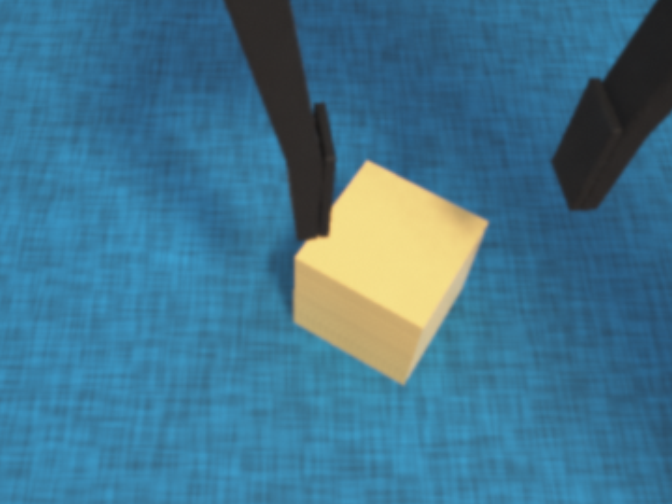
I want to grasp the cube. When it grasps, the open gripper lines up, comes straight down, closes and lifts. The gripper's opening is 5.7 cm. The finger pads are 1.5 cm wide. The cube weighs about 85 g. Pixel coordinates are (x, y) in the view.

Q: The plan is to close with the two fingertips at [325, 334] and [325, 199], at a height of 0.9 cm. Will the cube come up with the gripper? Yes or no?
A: No
